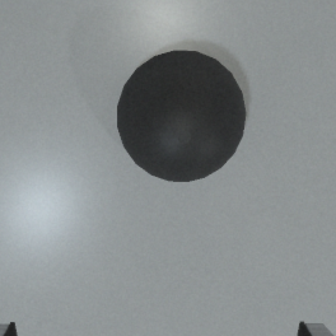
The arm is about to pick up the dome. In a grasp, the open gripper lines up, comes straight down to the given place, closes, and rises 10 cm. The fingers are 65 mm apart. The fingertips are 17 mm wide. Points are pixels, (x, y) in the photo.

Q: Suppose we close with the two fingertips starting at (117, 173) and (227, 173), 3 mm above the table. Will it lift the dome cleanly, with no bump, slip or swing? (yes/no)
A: no
